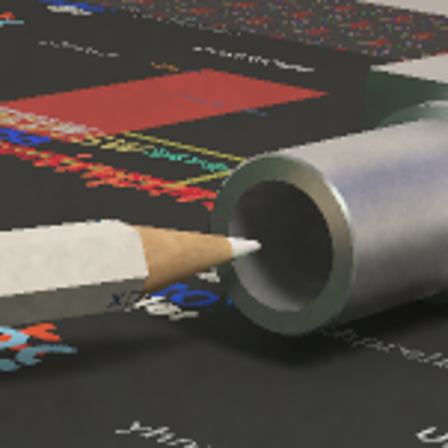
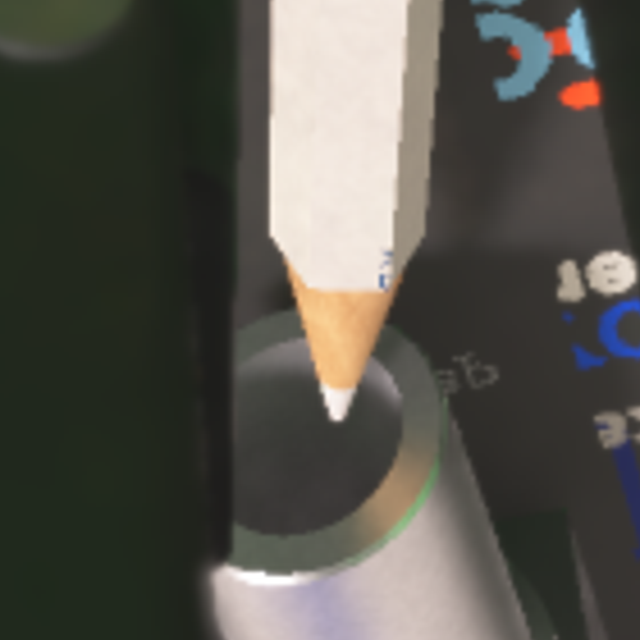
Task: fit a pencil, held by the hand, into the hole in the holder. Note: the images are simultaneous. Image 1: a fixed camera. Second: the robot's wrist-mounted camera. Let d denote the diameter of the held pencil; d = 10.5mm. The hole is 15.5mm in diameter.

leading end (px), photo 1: (257, 245)
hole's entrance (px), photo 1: (279, 245)
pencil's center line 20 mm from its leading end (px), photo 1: (115, 264)
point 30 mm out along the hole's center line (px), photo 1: (111, 290)
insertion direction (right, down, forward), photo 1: [0.64, -0.11, 0.76]
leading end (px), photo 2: (337, 414)
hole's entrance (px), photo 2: (298, 432)
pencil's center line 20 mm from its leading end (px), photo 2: (346, 221)
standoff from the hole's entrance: 0 mm
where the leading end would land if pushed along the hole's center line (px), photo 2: (338, 416)
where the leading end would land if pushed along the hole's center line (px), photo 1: (258, 245)
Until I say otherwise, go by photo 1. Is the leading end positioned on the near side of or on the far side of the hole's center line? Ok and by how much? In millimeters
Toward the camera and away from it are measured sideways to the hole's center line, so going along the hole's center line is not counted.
far side, 3 mm
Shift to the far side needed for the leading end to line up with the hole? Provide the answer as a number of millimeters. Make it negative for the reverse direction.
-3
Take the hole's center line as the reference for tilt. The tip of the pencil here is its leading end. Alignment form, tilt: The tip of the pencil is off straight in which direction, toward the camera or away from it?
The tip is off straight by 15° toward the camera.
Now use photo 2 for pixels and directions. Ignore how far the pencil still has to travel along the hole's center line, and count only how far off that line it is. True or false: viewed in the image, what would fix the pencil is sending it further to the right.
False
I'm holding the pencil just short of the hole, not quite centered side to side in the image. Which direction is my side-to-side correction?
Leftward.
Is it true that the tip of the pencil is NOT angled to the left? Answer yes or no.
no
